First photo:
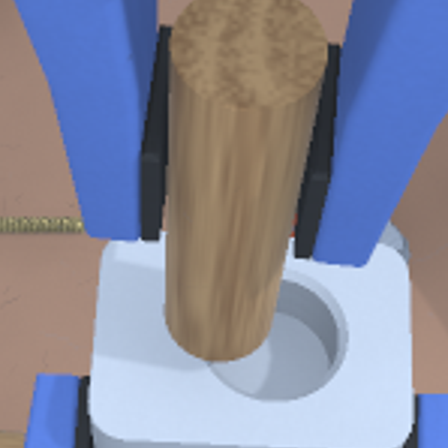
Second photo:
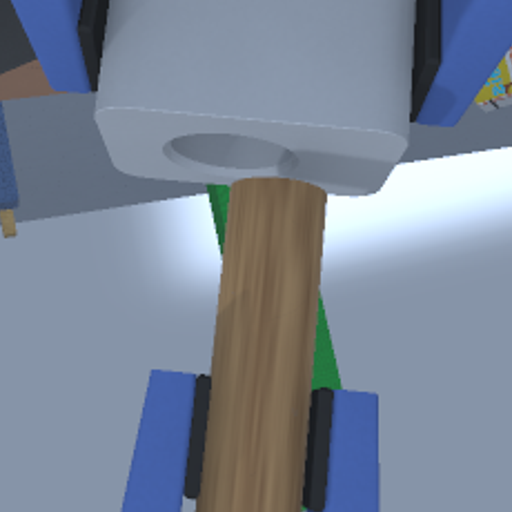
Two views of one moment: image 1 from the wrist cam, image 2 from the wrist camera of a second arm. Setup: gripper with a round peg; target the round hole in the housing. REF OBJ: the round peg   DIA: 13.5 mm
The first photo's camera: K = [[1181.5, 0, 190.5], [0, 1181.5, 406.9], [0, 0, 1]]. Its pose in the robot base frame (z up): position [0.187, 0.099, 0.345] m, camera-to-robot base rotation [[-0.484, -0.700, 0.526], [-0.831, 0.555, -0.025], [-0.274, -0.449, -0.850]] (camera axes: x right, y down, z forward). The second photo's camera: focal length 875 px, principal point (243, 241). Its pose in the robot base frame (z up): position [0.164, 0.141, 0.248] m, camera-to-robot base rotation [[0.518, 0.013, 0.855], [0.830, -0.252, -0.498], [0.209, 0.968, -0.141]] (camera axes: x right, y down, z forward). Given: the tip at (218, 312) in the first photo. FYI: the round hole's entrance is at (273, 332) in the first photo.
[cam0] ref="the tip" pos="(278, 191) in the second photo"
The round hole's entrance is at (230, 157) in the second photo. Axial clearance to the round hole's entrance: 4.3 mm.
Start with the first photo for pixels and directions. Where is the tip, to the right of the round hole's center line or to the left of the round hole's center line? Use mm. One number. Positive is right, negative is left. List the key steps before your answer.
Tip at (218, 312), round hole at (273, 332)
Gap along the axis ≈ 4.3 mm
Pushed straight in, it lands at (217, 328)
Its miss has a component of 55.8 px left
Scale that way ≈ 7.86 px/mm
Offset = 55.8 / 7.86 = 7.1 mm
Answer: -7.1
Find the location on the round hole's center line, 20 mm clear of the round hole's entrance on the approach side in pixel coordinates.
(288, 252)
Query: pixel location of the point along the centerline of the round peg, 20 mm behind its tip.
(228, 228)
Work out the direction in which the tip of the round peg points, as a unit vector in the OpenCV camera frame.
[-0.03, 0.39, 0.92]
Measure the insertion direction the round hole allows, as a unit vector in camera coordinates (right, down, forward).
[-0.02, 0.39, 0.92]
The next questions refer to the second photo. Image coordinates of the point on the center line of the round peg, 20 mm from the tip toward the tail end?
(265, 334)
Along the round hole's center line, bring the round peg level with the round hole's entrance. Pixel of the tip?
(281, 162)
